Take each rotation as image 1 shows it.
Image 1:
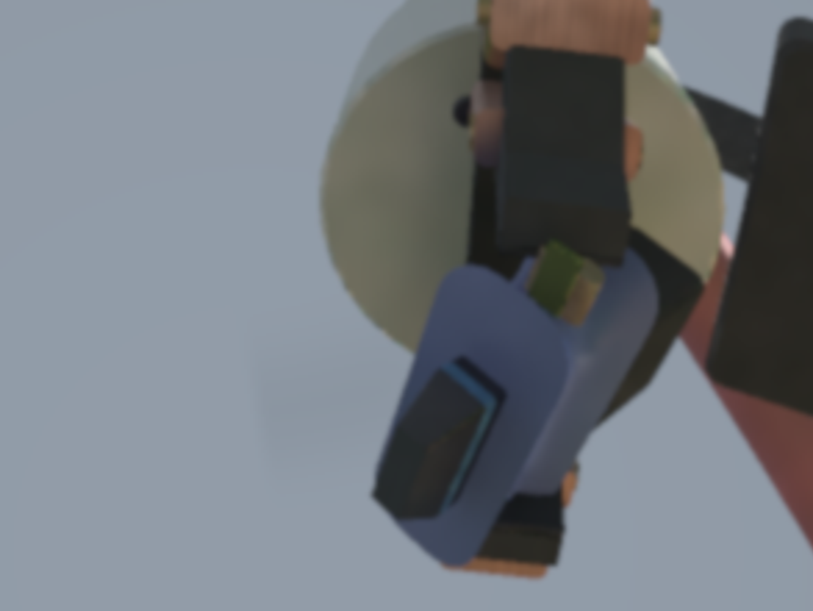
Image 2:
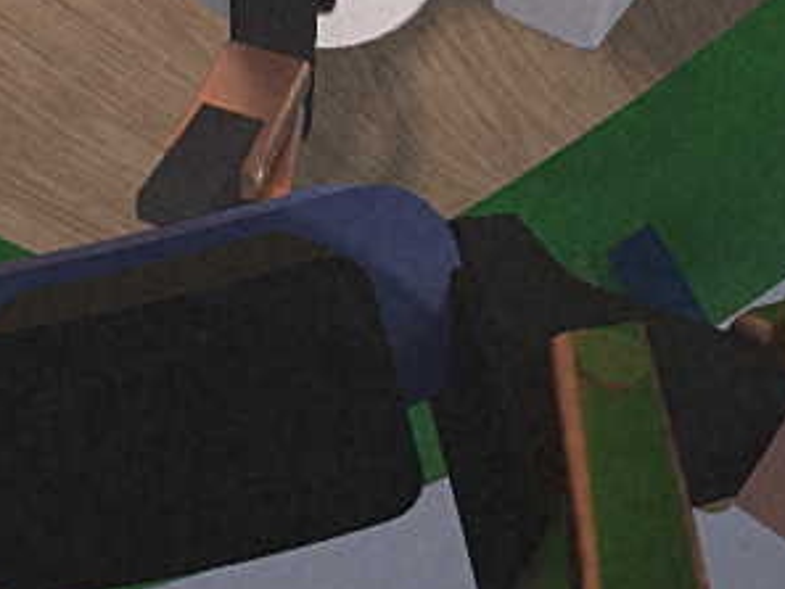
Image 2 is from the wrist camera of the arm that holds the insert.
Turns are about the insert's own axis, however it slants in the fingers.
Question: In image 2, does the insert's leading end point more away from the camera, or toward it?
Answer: away

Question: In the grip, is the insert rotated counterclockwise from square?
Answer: no
